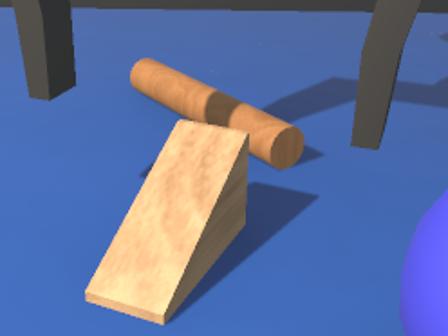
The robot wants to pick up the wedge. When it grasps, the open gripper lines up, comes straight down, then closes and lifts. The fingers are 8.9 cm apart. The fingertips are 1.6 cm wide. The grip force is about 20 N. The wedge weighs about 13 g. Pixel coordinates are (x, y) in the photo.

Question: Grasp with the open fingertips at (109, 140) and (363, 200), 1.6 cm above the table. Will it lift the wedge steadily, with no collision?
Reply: Yes.
